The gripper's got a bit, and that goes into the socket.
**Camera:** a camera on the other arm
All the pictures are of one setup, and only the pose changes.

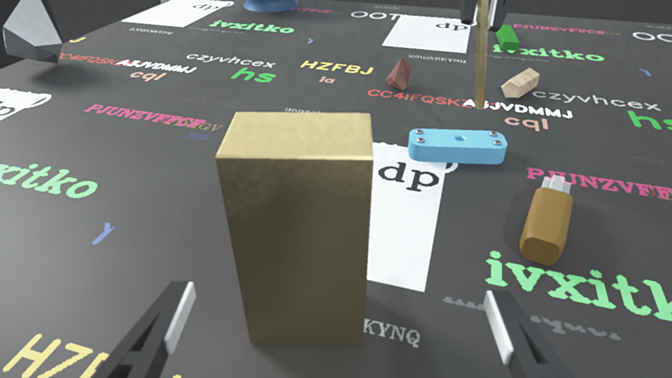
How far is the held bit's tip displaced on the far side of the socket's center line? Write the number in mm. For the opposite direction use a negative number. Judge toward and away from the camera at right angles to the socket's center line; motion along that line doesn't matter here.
-0.5
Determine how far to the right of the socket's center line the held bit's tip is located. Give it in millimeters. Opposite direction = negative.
7.0
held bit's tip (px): (479, 107)
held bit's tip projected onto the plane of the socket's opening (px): (472, 140)
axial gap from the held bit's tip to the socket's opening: 19.6 mm

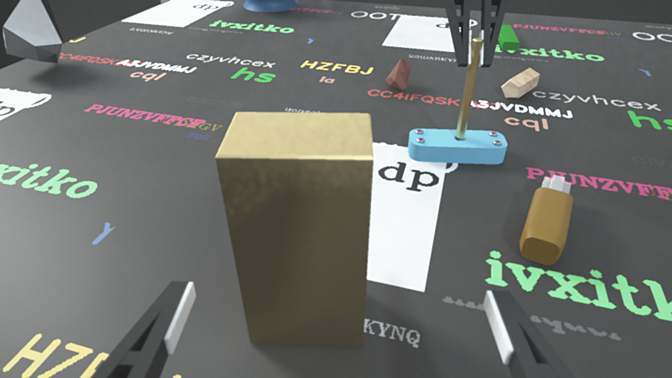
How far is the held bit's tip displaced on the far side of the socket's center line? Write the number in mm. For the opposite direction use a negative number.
0.0
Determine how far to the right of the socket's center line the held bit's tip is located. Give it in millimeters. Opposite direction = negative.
0.0
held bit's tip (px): (460, 136)
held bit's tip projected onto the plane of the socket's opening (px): (459, 138)
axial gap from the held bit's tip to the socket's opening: 0.9 mm

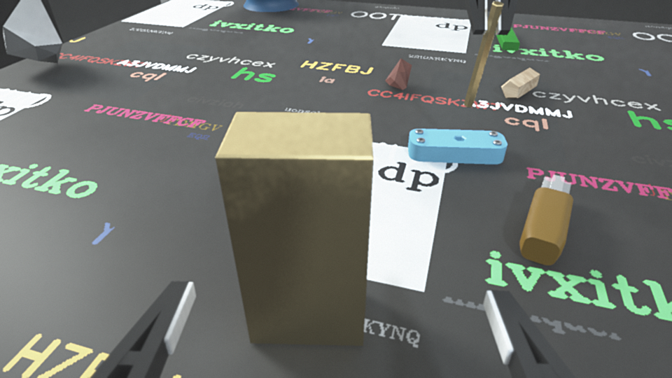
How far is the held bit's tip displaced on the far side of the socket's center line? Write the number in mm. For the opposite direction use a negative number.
-1.6
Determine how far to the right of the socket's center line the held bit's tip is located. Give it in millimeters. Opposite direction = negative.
1.1
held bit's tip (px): (468, 105)
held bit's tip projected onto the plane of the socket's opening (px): (461, 139)
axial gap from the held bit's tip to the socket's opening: 20.6 mm

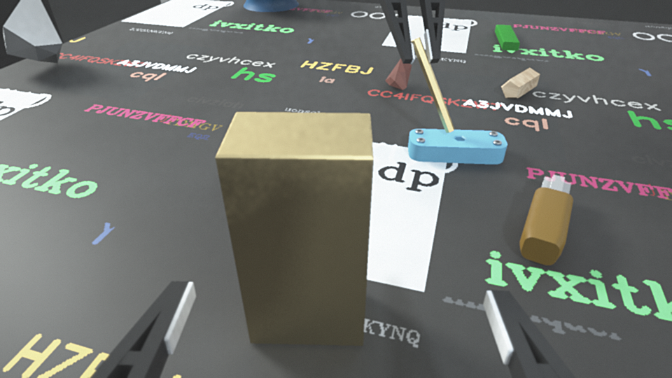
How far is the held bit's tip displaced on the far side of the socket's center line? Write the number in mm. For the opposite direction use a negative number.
1.0
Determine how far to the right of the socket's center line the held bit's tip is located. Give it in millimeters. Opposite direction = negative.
-5.6
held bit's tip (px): (450, 131)
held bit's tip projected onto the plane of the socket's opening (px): (449, 135)
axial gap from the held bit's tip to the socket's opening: 2.9 mm

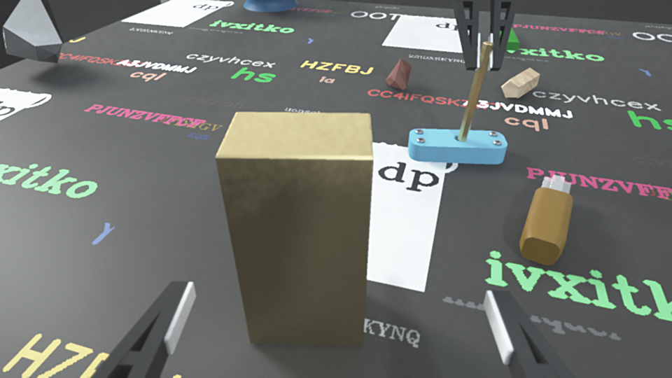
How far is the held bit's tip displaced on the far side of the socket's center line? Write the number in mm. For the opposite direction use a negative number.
-2.3
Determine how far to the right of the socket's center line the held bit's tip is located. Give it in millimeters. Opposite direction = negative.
1.3
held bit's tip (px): (462, 140)
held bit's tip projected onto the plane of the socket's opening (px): (462, 140)
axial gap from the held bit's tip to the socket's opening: 0.3 mm
